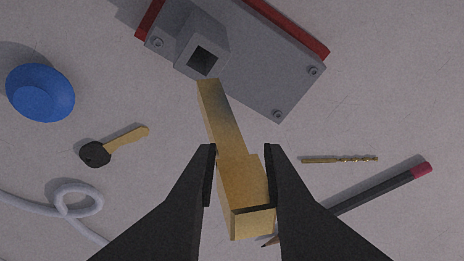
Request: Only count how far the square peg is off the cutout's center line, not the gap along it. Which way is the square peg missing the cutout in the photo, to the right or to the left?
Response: It's missing it to the right.
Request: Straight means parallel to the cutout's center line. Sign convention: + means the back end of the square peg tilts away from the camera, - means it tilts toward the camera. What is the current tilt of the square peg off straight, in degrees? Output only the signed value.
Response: +5
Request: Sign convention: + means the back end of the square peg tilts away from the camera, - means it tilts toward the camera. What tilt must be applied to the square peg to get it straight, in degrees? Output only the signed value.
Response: -5
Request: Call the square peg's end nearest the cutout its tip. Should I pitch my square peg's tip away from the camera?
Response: Yes.
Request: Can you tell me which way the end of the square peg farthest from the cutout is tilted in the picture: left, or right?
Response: Right
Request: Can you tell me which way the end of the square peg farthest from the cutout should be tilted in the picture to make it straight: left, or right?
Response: Left
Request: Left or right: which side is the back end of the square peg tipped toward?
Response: Right
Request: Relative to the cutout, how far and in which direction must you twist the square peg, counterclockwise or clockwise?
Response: Twist it 35° clockwise.
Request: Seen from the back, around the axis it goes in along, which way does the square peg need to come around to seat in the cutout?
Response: Clockwise
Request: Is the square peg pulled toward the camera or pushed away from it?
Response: pushed
